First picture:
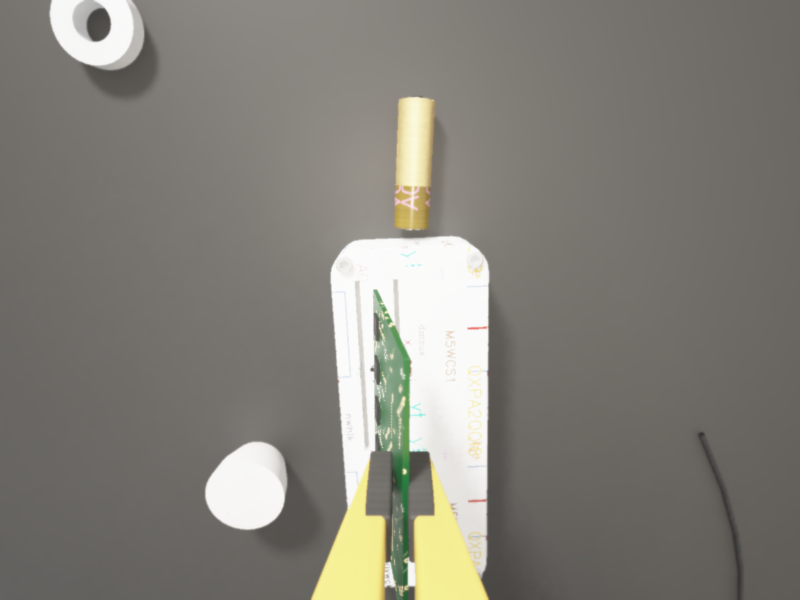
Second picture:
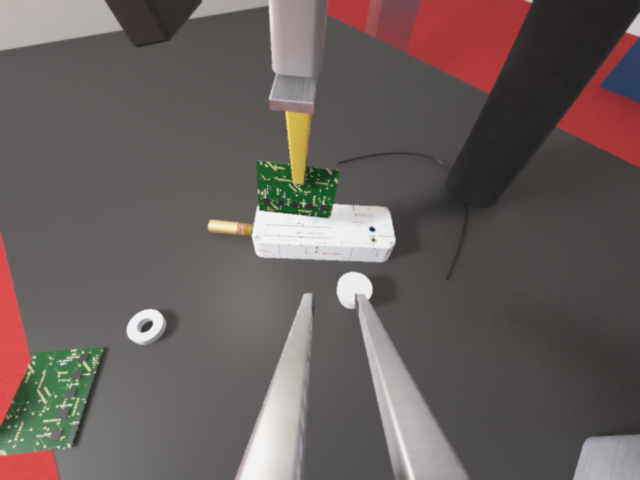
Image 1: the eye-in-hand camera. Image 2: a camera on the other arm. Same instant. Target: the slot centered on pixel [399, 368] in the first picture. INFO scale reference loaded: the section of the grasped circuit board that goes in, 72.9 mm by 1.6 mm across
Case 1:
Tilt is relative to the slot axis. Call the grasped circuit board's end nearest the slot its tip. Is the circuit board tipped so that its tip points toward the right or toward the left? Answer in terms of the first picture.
Its tip points toward the left.
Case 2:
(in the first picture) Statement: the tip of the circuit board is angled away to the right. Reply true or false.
false
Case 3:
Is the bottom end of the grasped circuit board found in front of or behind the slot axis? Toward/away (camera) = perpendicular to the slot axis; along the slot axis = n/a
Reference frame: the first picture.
in front
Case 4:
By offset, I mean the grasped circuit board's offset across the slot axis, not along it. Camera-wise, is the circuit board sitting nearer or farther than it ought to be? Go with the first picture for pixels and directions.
nearer
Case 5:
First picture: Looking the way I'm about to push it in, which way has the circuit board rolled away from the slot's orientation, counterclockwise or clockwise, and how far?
Clockwise, 2°.
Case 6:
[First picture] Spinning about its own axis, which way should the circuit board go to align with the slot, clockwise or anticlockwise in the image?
It should go anticlockwise.
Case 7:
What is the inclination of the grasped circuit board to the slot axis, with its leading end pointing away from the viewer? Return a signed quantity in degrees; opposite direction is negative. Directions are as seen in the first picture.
-3
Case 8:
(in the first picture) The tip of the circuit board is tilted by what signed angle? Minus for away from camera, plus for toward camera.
+3°
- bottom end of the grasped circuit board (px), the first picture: (376, 391)
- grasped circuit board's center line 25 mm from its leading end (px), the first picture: (386, 430)
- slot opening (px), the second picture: (298, 226)
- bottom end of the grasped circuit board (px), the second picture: (295, 214)
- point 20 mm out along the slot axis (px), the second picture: (298, 214)
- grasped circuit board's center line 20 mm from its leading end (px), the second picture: (296, 198)
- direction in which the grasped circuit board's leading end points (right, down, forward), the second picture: [-0.12, 0.70, 0.71]
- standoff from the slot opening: 28.5 mm
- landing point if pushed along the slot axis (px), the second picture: (295, 231)
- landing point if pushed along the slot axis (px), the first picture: (378, 361)
